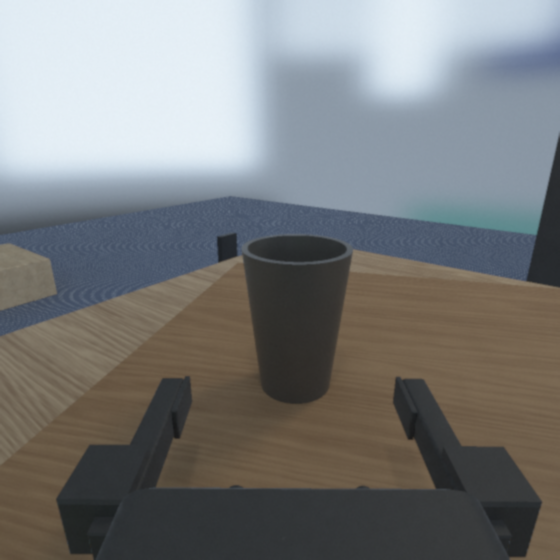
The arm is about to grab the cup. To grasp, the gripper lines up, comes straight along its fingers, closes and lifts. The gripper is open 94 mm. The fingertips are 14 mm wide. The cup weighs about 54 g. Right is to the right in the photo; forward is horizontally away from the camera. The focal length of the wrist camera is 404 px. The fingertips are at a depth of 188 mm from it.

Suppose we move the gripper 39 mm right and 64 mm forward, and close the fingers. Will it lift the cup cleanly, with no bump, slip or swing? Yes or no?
No

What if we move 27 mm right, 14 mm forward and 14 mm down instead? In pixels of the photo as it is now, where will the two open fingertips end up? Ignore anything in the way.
(251, 395) and (436, 396)

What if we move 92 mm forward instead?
(219, 307) and (358, 308)

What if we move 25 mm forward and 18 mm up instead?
(199, 329) and (384, 329)

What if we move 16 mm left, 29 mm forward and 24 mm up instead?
(168, 314) and (352, 315)
